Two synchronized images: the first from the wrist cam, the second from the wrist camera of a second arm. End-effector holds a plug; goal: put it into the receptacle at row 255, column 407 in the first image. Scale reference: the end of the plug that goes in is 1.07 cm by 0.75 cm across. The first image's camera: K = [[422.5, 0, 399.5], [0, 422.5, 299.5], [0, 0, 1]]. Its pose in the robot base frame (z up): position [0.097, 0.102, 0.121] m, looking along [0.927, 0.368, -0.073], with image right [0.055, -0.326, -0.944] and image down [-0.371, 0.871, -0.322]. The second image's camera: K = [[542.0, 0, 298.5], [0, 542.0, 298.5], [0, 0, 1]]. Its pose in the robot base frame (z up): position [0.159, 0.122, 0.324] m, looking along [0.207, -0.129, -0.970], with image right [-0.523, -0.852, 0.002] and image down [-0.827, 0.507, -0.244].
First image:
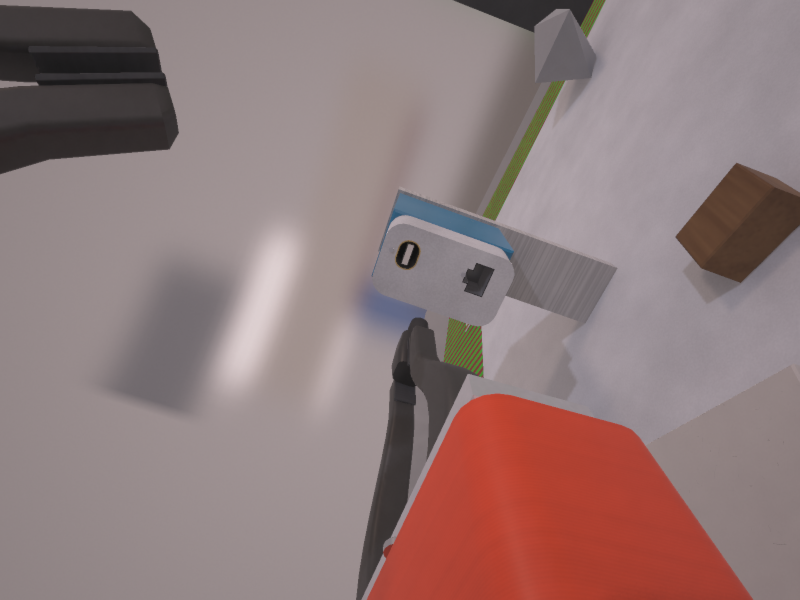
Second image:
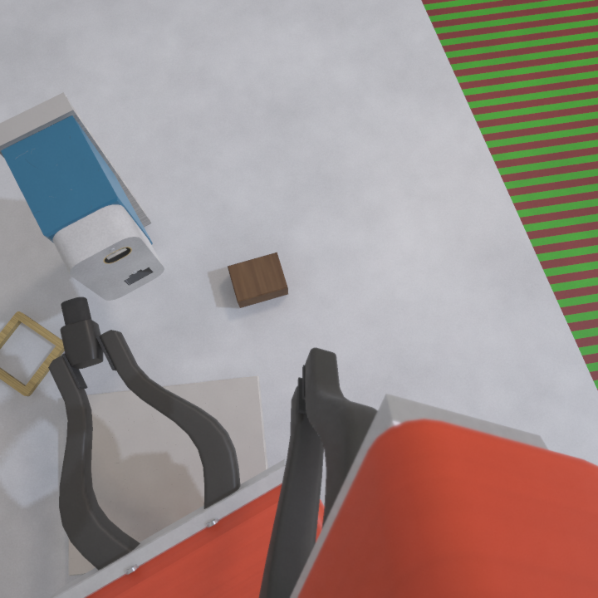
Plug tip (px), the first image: (417, 327)
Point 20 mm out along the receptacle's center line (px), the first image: (405, 271)
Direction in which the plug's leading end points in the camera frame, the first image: [0.16, -0.55, 0.82]
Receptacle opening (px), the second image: (117, 255)
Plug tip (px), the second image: (73, 301)
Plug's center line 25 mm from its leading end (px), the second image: (86, 355)
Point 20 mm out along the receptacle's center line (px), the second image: (139, 295)
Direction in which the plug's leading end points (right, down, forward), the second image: [-0.31, -0.91, 0.27]
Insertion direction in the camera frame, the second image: [-0.51, -0.83, 0.21]
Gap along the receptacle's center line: 3 mm
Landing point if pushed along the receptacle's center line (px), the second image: (71, 296)
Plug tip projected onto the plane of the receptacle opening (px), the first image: (418, 324)

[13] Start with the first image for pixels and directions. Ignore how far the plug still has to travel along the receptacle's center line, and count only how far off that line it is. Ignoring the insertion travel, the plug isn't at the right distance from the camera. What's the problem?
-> It's too far from the camera.

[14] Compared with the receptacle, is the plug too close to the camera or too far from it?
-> Too far

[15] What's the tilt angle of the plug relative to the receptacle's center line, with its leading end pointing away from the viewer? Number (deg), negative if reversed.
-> -11

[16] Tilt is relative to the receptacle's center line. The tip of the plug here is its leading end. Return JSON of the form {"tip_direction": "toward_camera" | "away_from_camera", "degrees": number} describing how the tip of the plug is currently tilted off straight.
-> {"tip_direction": "toward_camera", "degrees": 11}

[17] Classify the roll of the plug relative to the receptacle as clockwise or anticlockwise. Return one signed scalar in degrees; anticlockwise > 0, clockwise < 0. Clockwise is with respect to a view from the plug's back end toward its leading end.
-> 0

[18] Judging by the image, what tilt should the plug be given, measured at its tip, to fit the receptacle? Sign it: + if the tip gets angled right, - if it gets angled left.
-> -5°

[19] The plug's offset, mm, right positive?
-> 7 mm

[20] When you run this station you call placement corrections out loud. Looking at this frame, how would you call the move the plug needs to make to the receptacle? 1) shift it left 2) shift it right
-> 1
